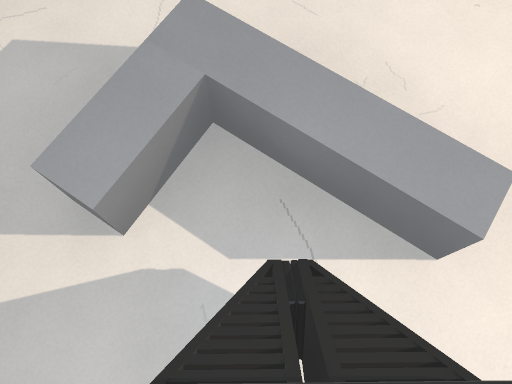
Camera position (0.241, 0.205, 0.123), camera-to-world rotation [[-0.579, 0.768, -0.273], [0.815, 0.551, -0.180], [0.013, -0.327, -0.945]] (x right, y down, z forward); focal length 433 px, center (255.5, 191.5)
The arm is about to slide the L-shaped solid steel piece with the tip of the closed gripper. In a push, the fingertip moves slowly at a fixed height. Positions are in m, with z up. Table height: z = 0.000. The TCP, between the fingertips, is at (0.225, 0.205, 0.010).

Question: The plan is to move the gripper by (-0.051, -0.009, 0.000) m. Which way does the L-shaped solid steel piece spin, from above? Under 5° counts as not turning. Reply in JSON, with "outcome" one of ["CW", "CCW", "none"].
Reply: {"outcome": "CCW"}

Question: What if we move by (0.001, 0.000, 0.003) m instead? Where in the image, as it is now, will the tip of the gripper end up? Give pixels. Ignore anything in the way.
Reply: (288, 287)

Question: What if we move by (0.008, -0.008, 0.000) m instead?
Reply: (245, 291)
